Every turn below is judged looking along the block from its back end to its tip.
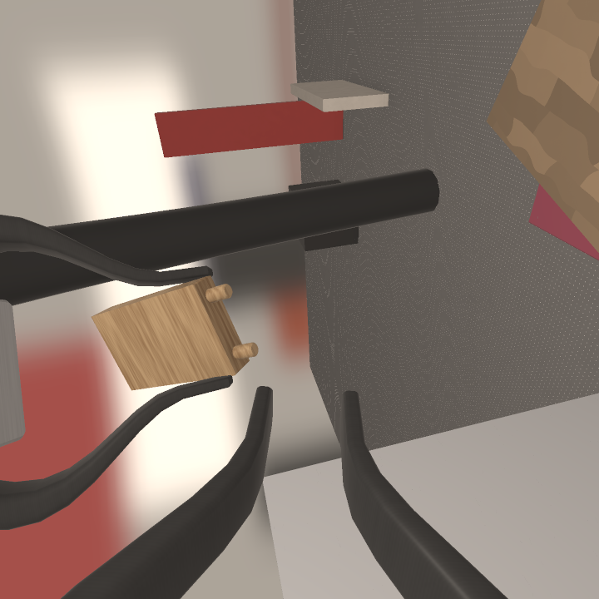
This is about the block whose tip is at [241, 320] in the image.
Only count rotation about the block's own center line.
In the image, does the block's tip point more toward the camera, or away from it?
toward
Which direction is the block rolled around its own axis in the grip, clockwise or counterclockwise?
clockwise
